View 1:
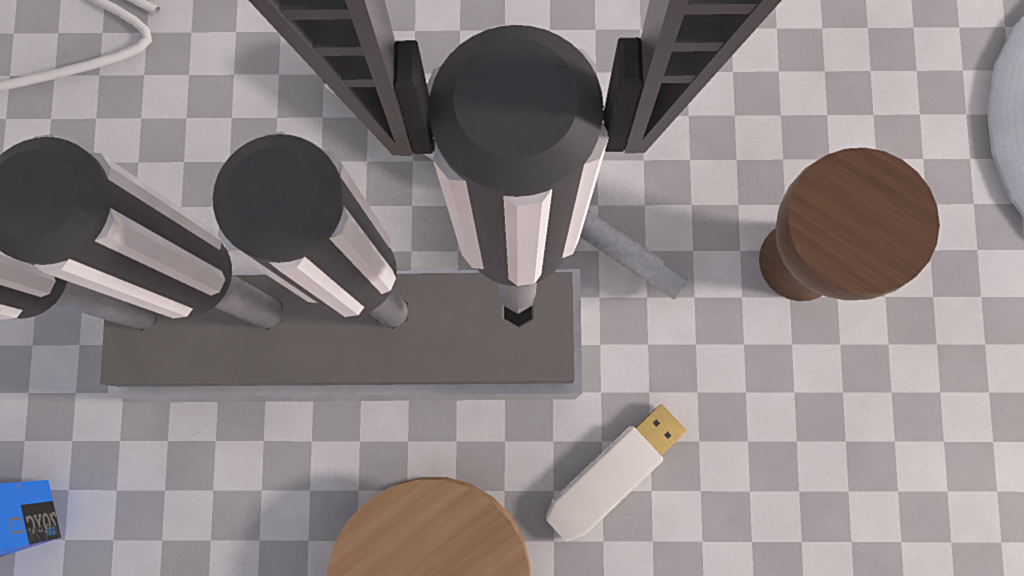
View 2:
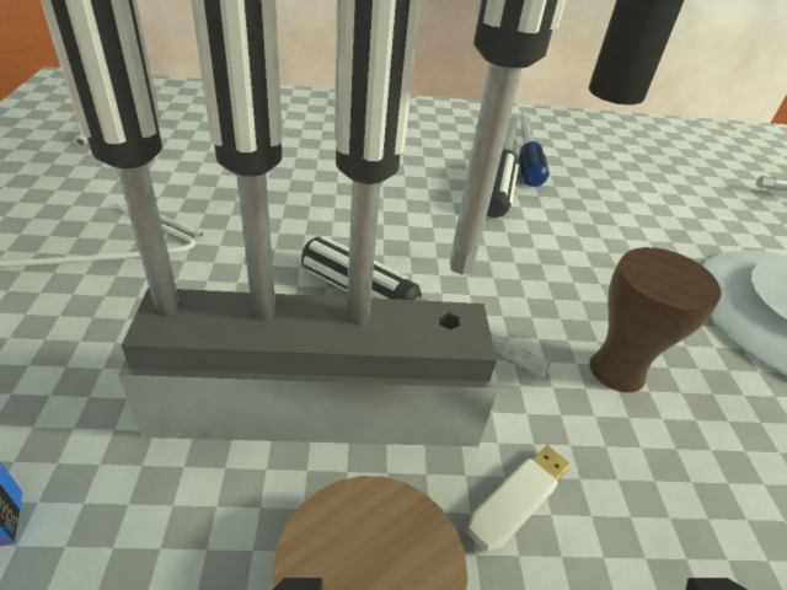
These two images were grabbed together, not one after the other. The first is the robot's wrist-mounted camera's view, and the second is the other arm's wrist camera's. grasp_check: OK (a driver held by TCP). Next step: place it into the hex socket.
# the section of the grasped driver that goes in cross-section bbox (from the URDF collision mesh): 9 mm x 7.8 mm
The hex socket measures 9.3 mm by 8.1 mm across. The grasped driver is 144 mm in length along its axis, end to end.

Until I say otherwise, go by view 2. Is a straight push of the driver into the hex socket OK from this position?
Yes. It's lined up and straight, so slide it straight in.
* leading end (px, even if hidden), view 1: (517, 296)
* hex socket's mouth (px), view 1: (518, 310)
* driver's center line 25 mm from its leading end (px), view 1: (517, 280)
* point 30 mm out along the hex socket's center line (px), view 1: (517, 294)
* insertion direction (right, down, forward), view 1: [0.02, 0.16, 0.99]
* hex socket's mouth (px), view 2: (449, 320)
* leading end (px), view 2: (460, 268)
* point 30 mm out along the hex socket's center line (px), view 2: (462, 260)
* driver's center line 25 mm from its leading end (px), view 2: (473, 209)
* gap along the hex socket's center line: 26 mm
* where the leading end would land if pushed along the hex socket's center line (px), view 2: (449, 320)
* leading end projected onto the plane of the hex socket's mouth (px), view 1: (518, 310)
